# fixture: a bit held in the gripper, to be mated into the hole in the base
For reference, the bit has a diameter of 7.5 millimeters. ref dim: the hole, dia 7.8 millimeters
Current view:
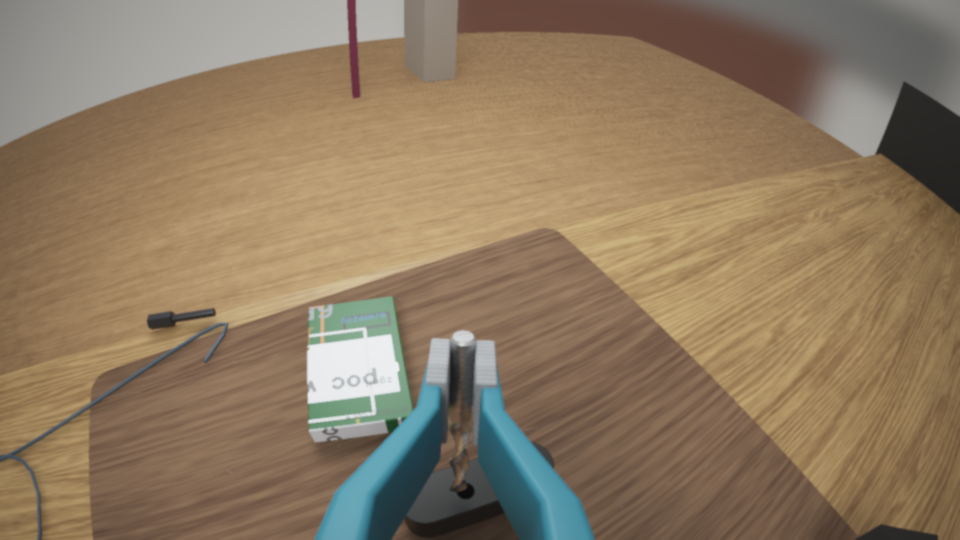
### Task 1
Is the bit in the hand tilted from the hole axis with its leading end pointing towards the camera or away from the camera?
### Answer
Towards
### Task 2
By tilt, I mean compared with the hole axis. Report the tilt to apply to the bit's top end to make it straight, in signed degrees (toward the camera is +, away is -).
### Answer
+15°
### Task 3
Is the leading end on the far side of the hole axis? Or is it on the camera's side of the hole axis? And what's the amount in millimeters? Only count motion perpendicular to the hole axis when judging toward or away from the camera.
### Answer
Camera's side, 2.7 mm
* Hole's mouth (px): [465, 491]
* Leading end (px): [458, 488]
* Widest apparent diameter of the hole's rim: 18 px
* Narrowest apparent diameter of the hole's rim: 16 px
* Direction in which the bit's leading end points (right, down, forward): [-0.05, 0.90, 0.44]
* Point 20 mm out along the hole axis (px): [466, 474]
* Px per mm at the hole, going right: 2.4
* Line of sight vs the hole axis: 20°
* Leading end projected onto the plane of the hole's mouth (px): [457, 496]
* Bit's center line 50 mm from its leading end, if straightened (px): [460, 433]
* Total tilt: 15°
